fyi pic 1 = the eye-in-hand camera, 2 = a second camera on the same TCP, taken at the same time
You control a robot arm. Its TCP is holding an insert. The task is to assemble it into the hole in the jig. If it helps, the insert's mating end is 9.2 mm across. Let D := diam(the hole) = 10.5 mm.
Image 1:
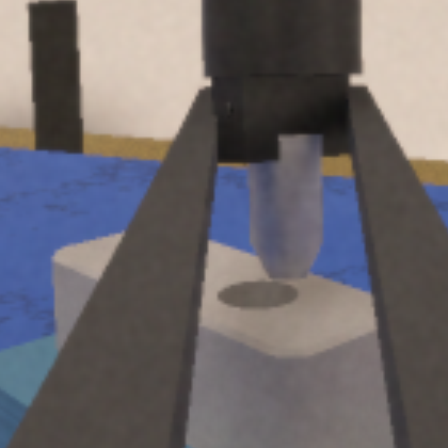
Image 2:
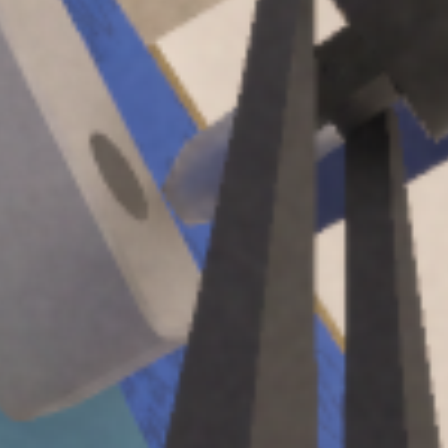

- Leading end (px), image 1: (287, 276)
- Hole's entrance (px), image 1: (258, 294)
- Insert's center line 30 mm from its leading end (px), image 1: (281, 37)
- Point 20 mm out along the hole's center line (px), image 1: (255, 142)
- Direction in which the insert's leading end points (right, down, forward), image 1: [0.03, 1.00, -0.01]
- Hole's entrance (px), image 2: (119, 176)
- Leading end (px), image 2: (174, 206)
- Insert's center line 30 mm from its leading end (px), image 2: (416, 33)
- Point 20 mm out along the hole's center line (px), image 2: (287, 79)
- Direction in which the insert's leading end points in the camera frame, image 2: [-0.81, 0.58, 0.01]
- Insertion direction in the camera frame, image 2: [-0.86, 0.50, 0.13]
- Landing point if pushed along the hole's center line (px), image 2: (144, 224)
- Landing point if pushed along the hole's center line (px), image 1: (288, 304)
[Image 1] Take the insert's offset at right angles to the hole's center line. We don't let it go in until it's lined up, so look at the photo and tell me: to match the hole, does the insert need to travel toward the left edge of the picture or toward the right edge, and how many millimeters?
Toward the left edge, 3.8 mm
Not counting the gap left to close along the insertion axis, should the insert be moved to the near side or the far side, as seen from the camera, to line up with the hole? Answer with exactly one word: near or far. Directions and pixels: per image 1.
far
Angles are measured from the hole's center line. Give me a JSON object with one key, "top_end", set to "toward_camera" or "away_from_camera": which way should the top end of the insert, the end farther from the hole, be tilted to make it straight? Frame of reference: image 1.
{"top_end": "toward_camera"}
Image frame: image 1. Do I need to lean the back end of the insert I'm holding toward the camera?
Yes.
